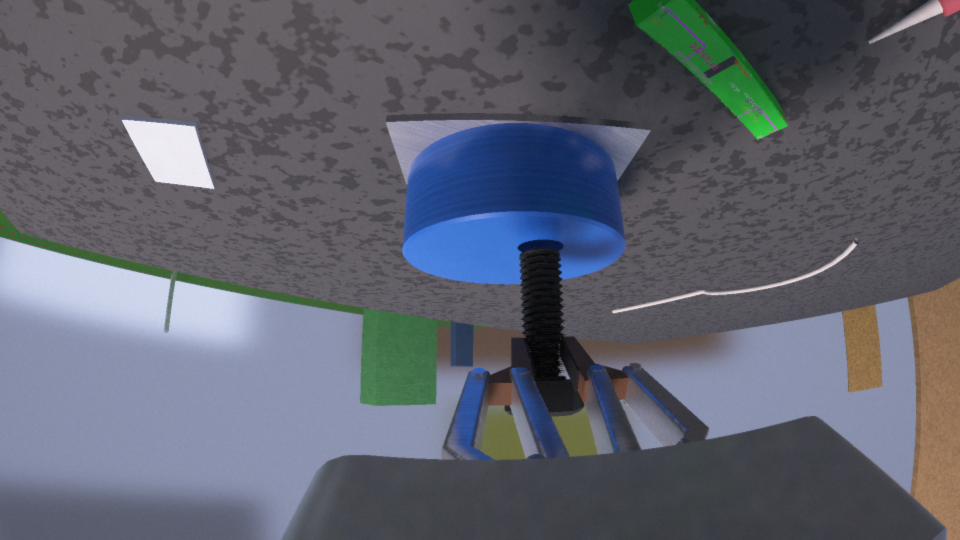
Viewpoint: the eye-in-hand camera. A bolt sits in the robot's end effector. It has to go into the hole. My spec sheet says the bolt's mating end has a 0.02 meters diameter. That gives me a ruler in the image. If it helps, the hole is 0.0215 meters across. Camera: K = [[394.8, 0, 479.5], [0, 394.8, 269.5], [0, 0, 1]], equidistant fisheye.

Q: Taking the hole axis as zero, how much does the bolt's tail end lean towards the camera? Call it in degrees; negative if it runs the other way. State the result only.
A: -0.5

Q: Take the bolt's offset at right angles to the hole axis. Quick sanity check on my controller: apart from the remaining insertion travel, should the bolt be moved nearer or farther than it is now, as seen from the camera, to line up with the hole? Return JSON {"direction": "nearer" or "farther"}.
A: {"direction": "nearer"}

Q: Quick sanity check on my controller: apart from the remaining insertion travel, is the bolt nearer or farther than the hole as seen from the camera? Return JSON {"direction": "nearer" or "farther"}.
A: {"direction": "farther"}

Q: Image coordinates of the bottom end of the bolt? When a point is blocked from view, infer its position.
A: [539, 253]

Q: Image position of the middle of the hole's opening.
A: [540, 247]

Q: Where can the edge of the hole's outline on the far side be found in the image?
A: [540, 254]

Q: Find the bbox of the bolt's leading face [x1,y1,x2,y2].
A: [520, 247, 558, 259]

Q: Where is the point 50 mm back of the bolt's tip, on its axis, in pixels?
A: [544, 361]

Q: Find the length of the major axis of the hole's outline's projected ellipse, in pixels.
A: 46 px

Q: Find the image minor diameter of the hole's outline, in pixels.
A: 15 px

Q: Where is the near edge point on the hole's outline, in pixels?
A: [540, 239]

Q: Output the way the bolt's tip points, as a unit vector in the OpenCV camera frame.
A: [-0.01, -0.97, 0.26]

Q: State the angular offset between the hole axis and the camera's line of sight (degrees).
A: 71.4 degrees

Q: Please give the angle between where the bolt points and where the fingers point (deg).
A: 62.8 degrees

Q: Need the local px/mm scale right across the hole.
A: 2.2

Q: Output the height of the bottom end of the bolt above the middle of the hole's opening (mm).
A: 1.9 mm

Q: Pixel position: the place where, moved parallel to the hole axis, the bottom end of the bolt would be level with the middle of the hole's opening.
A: [539, 249]

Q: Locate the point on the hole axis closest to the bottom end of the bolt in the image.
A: [540, 251]

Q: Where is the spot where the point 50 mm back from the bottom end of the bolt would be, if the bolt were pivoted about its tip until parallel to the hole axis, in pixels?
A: [543, 361]

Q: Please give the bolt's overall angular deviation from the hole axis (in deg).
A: 0.8 degrees
